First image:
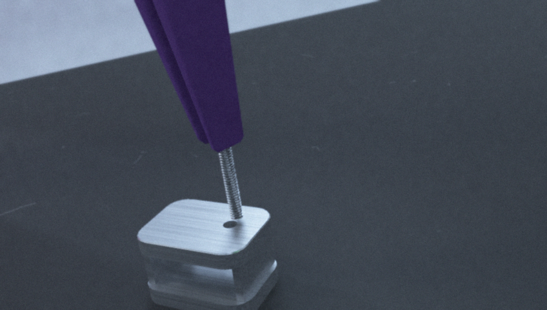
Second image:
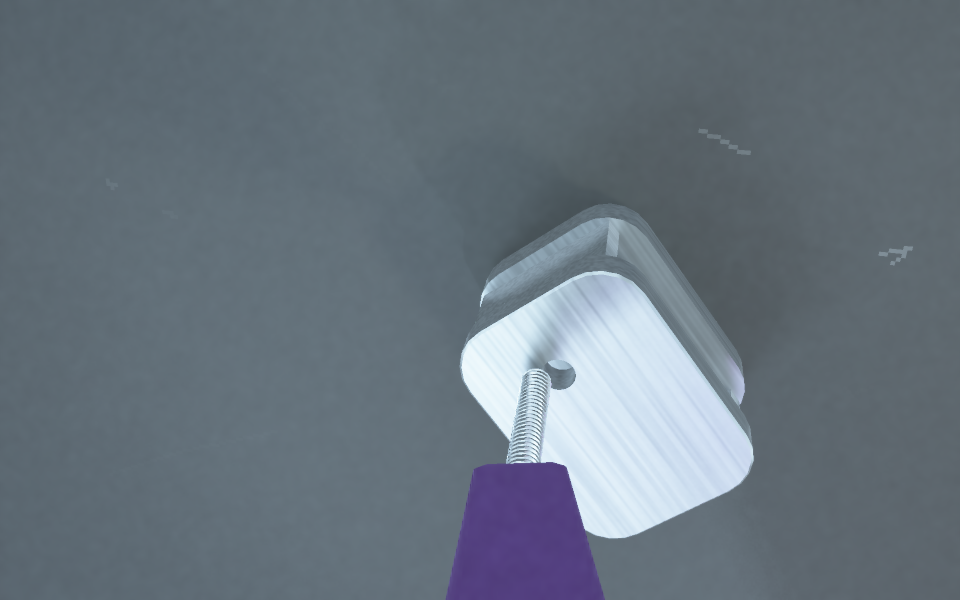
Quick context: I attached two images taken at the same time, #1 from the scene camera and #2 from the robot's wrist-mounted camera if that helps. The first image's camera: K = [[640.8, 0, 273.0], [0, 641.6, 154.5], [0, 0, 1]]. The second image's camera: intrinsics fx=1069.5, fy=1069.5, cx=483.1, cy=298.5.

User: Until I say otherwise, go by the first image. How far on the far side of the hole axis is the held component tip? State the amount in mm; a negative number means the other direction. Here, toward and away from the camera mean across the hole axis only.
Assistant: 1.6
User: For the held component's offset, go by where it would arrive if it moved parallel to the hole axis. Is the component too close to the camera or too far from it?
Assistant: Too far
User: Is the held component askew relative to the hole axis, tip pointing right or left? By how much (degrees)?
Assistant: 1.4° right
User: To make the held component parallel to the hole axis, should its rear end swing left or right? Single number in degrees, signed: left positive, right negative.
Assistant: -1.4
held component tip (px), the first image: [237, 217]
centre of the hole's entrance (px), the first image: [230, 224]
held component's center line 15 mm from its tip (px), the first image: [230, 182]
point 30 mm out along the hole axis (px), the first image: [218, 152]
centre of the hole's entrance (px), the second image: [558, 374]
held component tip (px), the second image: [536, 380]
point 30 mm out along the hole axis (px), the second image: [538, 486]
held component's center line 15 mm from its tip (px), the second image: [528, 432]
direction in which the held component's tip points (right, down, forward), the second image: [0.12, -0.44, 0.89]
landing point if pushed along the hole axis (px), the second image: [537, 375]
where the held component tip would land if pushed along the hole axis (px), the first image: [237, 221]
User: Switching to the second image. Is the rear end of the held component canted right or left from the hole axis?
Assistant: right
